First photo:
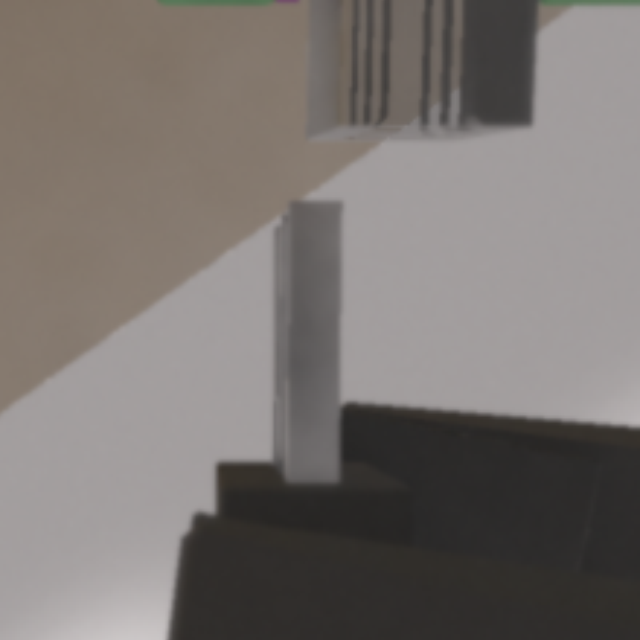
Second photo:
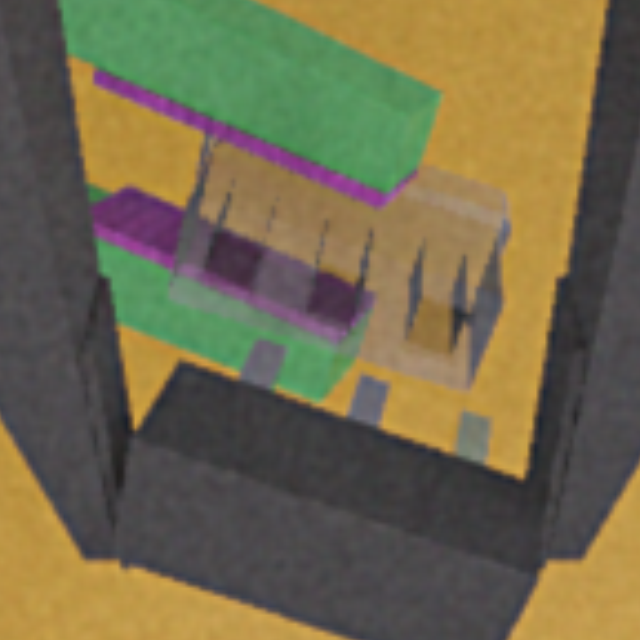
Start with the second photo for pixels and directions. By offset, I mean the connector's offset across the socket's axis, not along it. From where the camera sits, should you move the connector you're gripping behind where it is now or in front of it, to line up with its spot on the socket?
In front

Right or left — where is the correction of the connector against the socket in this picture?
Left

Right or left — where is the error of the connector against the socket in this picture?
Right

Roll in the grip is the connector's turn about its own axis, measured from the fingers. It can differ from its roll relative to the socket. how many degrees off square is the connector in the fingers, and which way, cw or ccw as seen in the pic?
16° cw

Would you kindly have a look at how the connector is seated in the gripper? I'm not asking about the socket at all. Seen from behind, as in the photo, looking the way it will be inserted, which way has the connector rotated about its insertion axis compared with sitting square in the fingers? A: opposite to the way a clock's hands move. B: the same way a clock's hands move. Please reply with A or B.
B

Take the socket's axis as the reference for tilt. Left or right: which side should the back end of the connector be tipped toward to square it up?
Right

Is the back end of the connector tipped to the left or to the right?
left

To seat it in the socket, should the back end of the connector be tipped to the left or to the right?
right
